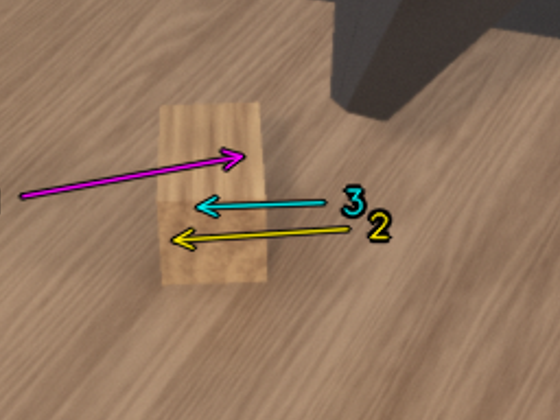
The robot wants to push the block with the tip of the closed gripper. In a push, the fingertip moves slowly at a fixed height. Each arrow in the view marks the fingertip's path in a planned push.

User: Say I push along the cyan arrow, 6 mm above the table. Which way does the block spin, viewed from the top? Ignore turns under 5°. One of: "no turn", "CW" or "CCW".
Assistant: CCW
